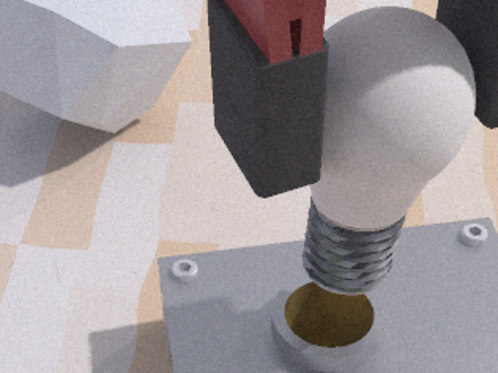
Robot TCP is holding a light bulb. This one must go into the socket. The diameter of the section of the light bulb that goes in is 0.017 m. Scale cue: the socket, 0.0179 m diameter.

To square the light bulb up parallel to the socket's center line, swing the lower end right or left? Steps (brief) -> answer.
Lower end at (345, 265)
30 mm back along its center line: (374, 132)
If it were straight, that would be at (364, 134)
The difference has a component of 9.0 px right
At about 6.32 px/mm, that's 9.0 / 6.32 = 1.4 mm
Its upper end leans asin(1.4 / 30) = 3° that way, so its lower end points left
So: Right

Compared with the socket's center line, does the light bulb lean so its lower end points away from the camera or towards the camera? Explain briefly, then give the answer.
Lower end at (345, 265)
30 mm back along its center line: (374, 132)
If it were straight, that would be at (364, 134)
The difference has a component of 3.2 px away from the camera
At about 3.93 px/mm, that's 3.2 / 3.93 = 0.8 mm
Its upper end leans asin(0.8 / 30) = 2° that way, so its lower end points towards the camera
So: Towards

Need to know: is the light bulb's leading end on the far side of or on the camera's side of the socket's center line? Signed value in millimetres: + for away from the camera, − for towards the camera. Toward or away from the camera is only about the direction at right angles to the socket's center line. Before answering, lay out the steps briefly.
Lower end at (345, 265), socket at (329, 312)
Gap along the axis ≈ 12.9 mm
Pushed straight in, it lands at (338, 309)
Its miss has a component of 4.0 px away from the camera
Scale that way ≈ 3.75 px/mm
Offset = 4.0 / 3.75 = 1.1 mm
So: 1.1
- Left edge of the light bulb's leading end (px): (304, 258)
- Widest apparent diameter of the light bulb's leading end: 82 px
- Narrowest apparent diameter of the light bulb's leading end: 57 px
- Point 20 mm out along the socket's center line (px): (338, 241)
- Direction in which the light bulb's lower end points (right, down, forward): [0.00, 0.61, 0.80]
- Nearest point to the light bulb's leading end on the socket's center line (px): (335, 268)
